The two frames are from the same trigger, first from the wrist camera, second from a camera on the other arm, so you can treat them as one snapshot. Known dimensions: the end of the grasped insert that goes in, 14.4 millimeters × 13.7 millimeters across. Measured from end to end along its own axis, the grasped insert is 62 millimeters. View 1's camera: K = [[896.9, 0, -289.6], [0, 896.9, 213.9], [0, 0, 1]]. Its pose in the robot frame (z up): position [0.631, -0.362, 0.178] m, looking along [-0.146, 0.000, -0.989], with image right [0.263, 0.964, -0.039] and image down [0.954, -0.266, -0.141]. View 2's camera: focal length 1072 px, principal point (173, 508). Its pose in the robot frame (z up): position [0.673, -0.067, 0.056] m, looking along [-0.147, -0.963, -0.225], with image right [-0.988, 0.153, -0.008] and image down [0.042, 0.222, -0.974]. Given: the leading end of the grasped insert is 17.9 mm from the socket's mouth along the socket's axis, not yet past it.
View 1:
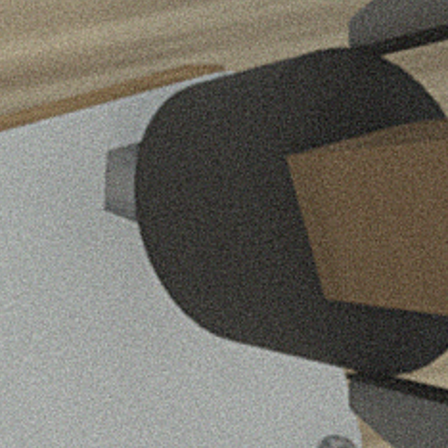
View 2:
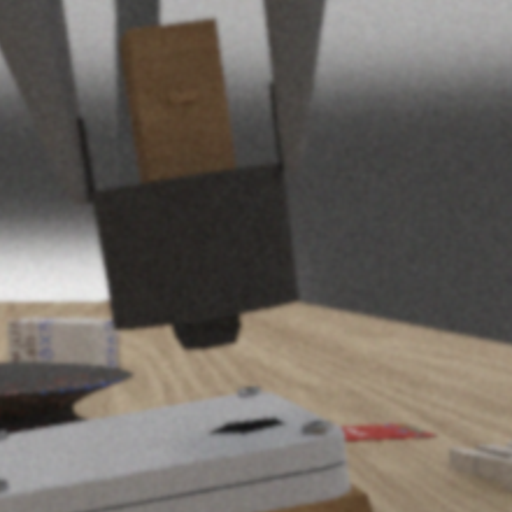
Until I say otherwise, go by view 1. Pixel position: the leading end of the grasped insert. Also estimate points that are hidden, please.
(205, 212)

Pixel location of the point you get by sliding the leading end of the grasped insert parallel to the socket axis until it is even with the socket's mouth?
(148, 212)

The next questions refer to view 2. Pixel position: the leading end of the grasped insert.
(211, 346)

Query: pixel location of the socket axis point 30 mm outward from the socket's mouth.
(228, 283)

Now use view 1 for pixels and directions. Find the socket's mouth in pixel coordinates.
(146, 182)

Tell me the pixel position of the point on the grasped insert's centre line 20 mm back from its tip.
(288, 212)

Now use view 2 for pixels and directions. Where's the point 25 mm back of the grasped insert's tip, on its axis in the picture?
(193, 223)

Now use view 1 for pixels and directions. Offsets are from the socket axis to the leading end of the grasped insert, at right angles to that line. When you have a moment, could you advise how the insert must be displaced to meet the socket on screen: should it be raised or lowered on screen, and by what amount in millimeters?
Raised, 5.3 mm

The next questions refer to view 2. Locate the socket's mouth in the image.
(248, 426)

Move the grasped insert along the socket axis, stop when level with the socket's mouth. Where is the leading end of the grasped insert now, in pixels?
(223, 429)
